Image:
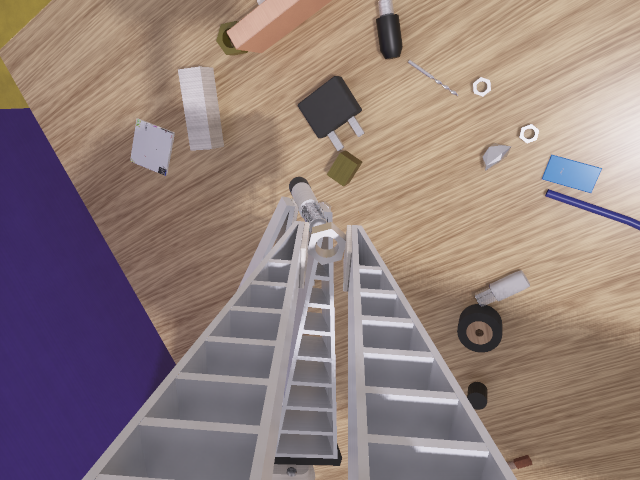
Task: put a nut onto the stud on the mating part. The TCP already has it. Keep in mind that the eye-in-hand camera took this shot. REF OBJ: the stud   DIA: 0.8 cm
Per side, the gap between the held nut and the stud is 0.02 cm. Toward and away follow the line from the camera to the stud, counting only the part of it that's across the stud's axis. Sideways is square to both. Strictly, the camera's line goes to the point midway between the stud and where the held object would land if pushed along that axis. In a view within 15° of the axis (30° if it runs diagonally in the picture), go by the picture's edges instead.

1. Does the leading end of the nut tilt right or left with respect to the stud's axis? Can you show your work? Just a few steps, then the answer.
Leading end at (326, 239)
10 mm back along its center line: (326, 251)
If it were straight, that would be at (332, 250)
The difference has a component of 5.3 px left
At about 2.83 px/mm, that's 5.3 / 2.83 = 1.9 mm
Its back end leans asin(1.9 / 10) = 11° that way, so its leading end points right
Answer: right
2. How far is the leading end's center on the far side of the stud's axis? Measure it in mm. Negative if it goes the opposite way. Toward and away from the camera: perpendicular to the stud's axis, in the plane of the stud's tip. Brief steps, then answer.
Leading end at (326, 239), stud at (318, 227)
Gap along the axis ≈ 9.0 mm
Pushed straight on, it lands at (322, 230)
Its miss has a component of 4.1 px away from the camera
Scale that way ≈ 2.35 px/mm
Offset = 4.1 / 2.35 = 1.7 mm
Answer: 1.7
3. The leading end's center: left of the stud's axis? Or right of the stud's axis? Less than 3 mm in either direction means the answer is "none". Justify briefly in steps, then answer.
Leading end at (326, 239), stud at (318, 227)
Gap along the axis ≈ 9.0 mm
Pushed straight on, it lands at (322, 230)
Its miss has a component of 2.1 px right
Scale that way ≈ 2.59 px/mm
Offset = 2.1 / 2.59 = 0.8 mm
Answer: none
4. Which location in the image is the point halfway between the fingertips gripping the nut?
(326, 242)
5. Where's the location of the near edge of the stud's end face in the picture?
(314, 219)
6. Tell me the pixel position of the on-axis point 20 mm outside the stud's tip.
(328, 248)
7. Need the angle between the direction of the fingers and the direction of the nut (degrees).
5 degrees
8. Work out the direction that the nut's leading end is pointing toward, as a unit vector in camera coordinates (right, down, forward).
[0.02, -0.41, 0.91]
